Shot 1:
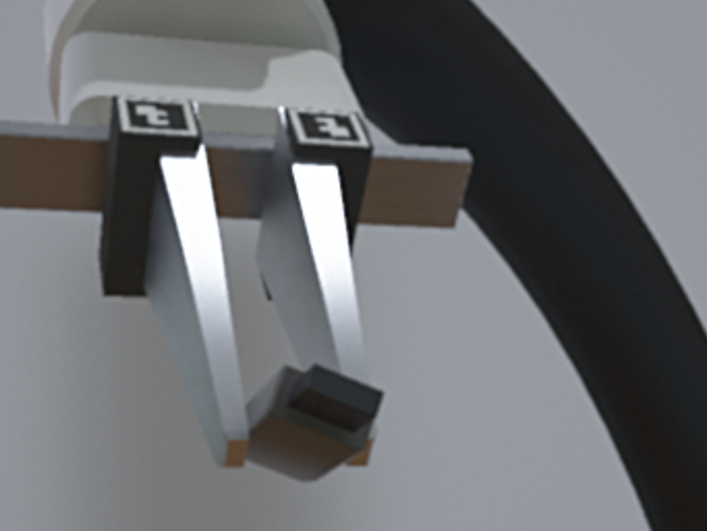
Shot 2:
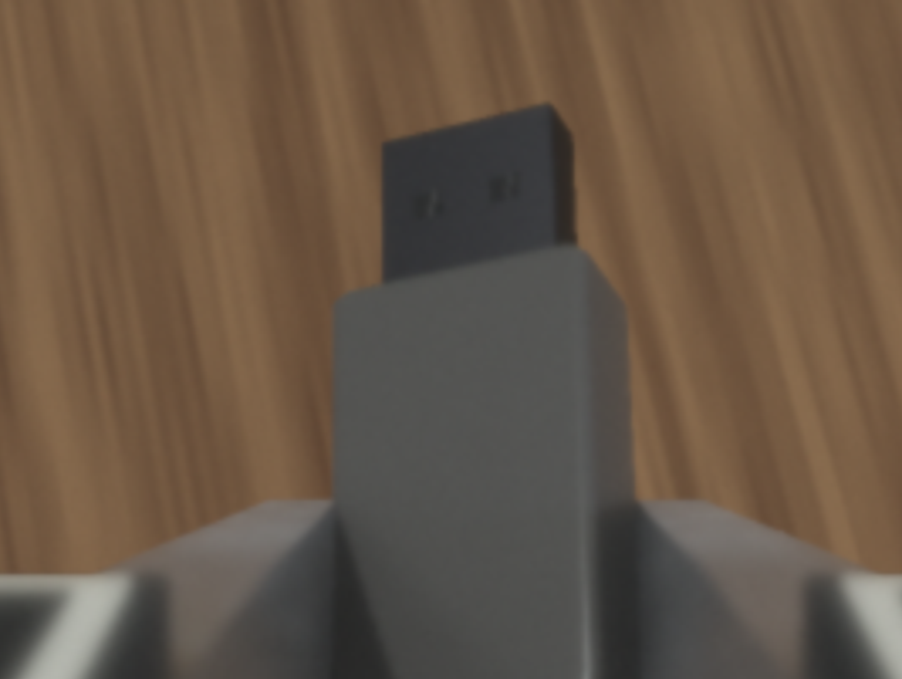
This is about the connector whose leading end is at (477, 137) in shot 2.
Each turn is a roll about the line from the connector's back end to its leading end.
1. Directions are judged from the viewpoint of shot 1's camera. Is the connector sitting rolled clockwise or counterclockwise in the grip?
clockwise
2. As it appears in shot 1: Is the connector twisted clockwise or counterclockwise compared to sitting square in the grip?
clockwise
